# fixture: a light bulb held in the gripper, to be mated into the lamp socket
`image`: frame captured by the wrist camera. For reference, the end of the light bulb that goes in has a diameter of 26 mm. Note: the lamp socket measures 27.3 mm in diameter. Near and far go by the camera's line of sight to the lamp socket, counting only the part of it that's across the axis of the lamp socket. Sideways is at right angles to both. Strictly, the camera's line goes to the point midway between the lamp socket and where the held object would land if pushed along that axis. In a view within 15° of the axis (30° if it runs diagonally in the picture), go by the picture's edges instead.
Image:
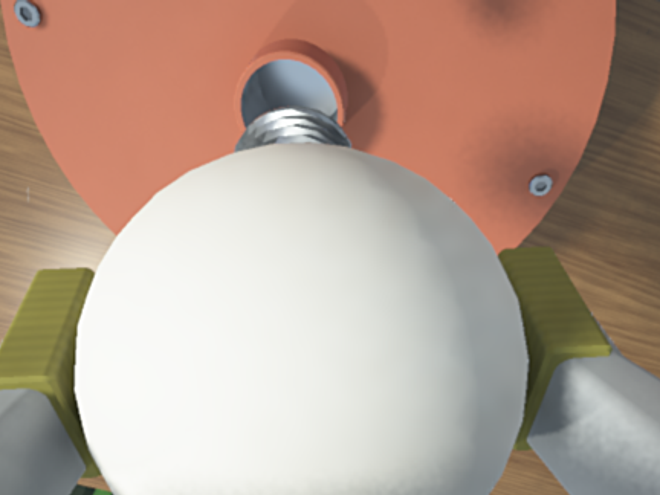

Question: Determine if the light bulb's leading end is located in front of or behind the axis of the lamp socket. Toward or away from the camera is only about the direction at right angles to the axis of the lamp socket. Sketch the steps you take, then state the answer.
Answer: Leading end at [294, 166], lamp socket at [289, 113]
Gap along the axis ≈ 46.3 mm
Pushed straight in, it lands at [320, 87]
Its miss has a component of 36.1 px toward the viewer
Scale that way ≈ 3.7 px/mm
Offset = 36.1 / 3.7 = 9.8 mm
Answer: in front
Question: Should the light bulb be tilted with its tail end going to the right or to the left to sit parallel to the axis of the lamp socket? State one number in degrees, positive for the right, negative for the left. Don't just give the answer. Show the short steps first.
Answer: Leading end at [294, 166]
50 mm back along its center line: [303, 322]
If it were straight, that would be at [245, 319]
The difference has a component of 55.2 px to the right
At about 6.79 px/mm, that's 55.2 / 6.79 = 8.1 mm
Its tail end leans asin(8.1 / 50) = 9° that way, so its leading end points to the left
Answer: -9
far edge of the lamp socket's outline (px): [273, 156]
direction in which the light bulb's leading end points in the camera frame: [-0.07, -0.71, 0.70]
